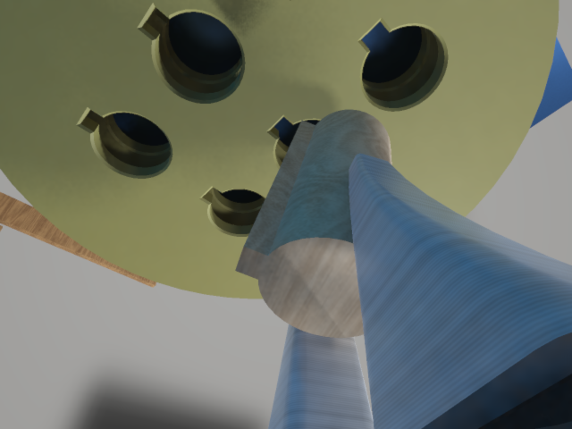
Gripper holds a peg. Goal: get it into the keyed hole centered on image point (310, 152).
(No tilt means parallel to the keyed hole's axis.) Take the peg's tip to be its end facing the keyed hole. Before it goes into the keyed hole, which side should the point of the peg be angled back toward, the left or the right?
It should be angled back toward the left.

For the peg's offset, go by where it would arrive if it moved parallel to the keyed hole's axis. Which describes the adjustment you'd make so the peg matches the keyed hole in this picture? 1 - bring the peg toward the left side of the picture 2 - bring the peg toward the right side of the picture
1

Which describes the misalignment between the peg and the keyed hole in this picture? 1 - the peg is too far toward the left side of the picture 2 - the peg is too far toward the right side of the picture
2

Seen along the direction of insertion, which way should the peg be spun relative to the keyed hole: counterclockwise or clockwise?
It should be spun clockwise.

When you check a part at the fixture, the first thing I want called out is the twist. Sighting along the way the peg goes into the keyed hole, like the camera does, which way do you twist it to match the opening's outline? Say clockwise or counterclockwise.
clockwise

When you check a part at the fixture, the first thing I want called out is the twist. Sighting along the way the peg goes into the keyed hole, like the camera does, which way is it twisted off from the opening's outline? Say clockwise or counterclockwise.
counterclockwise

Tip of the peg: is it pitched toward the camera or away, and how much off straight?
Away, 11°

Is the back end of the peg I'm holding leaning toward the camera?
Yes.

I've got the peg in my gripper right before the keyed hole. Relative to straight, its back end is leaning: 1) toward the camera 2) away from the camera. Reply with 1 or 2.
1

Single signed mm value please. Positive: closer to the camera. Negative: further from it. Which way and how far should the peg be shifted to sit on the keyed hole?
-10.8

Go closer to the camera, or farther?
Farther.
